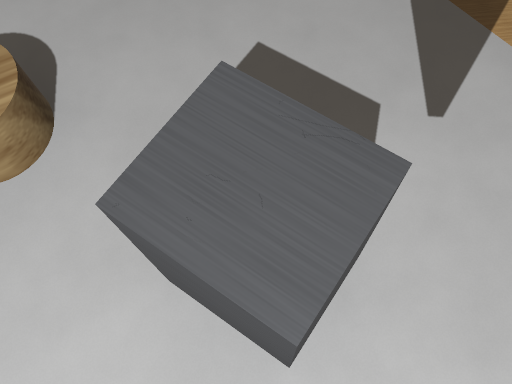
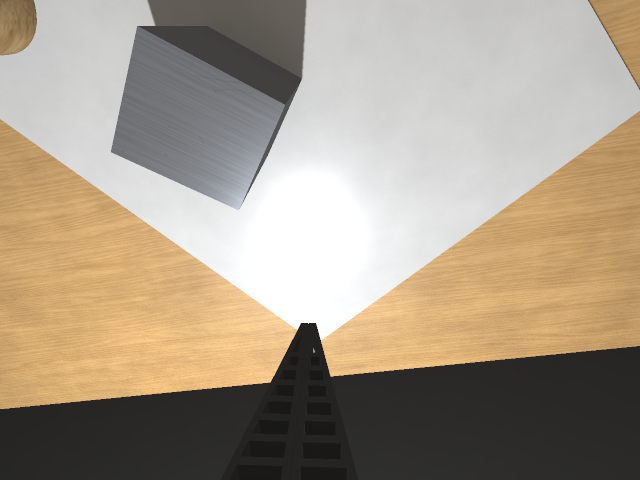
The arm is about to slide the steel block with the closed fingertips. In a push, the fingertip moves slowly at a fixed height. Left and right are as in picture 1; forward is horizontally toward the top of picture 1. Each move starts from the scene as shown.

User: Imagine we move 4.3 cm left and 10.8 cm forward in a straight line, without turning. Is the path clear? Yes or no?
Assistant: Yes

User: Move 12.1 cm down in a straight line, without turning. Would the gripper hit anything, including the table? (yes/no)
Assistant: no
